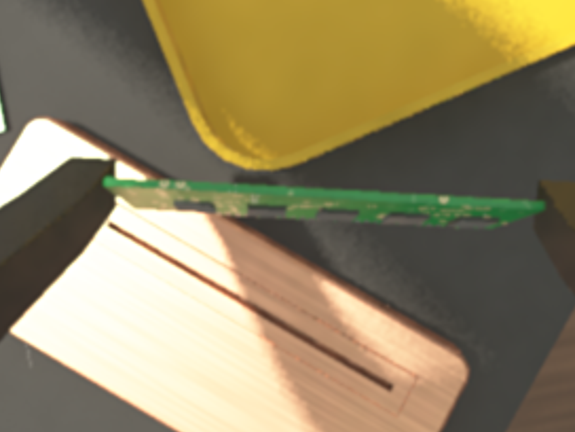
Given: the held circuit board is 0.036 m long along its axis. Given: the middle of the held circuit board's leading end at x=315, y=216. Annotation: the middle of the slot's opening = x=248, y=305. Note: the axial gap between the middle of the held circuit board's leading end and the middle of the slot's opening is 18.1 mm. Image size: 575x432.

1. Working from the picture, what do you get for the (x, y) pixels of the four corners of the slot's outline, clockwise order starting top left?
x=114, y=222, x=389, y=381, x=385, y=389, x=110, y=229
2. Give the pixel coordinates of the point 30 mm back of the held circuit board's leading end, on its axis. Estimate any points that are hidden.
x=327, y=198
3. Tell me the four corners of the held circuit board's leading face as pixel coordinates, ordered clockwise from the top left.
x=143, y=203, x=481, y=221, x=481, y=228, x=142, y=210
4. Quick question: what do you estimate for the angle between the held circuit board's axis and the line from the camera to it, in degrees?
7°
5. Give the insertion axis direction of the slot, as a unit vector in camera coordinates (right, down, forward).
[-0.01, 0.13, 0.99]
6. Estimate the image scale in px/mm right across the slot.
4.2
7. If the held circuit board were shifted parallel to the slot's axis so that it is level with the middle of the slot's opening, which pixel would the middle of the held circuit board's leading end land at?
x=316, y=211
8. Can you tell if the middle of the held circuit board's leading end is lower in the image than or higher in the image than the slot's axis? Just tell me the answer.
higher
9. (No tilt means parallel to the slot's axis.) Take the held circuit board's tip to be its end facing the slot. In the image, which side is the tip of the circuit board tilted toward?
Left
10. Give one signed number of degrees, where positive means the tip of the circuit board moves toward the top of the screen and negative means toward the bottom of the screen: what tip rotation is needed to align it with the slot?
10
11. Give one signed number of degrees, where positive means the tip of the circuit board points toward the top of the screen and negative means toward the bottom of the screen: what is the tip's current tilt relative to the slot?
-10
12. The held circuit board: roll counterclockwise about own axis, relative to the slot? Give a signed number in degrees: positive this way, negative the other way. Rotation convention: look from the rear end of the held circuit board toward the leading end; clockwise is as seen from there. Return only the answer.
26
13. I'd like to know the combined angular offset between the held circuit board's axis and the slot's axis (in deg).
11°
